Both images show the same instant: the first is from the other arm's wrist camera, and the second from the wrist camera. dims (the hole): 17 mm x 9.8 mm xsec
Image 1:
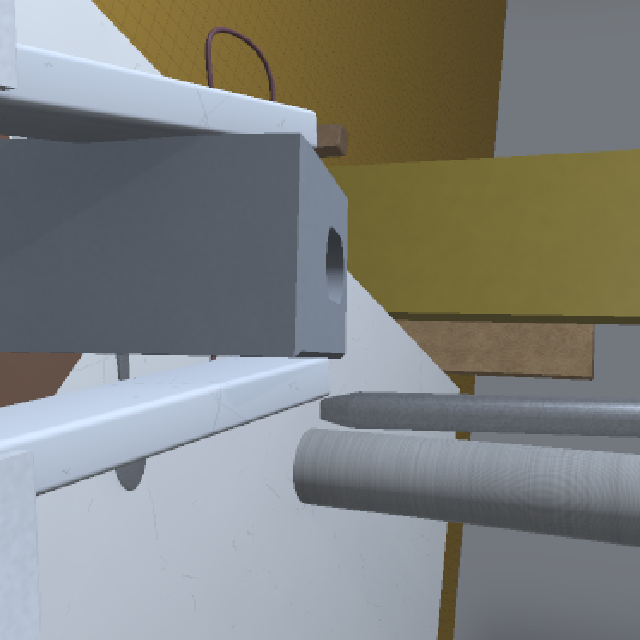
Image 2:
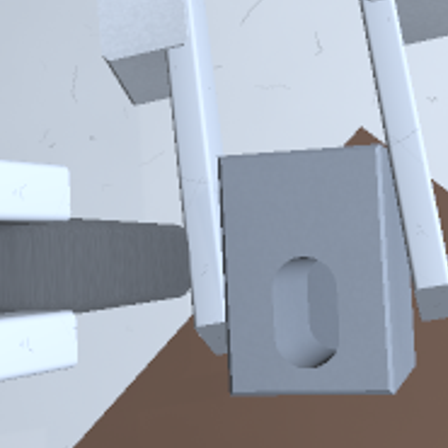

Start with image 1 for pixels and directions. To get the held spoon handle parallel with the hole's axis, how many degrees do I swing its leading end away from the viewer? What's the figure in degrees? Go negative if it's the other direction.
0
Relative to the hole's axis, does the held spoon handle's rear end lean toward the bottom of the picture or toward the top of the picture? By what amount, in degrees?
0°
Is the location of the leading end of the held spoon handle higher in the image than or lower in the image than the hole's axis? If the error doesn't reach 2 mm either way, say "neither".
Lower
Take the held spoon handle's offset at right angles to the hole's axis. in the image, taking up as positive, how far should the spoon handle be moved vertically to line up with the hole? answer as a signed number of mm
+18.6 mm
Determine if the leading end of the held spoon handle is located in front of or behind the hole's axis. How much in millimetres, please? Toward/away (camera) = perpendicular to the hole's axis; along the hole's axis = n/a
9.4 mm in front
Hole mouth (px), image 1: (335, 266)
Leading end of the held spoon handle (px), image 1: (324, 408)
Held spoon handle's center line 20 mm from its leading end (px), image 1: (485, 412)
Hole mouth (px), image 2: (305, 312)
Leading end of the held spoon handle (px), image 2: (182, 260)
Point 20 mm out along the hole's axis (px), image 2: (283, 320)
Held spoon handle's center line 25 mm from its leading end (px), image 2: (136, 262)
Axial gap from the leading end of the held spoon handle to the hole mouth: 0.2 mm
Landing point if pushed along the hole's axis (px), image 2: (182, 260)
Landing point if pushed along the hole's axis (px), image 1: (322, 408)
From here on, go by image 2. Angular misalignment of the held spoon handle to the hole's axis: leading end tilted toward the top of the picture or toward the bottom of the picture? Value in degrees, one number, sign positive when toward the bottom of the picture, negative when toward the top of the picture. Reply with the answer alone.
0
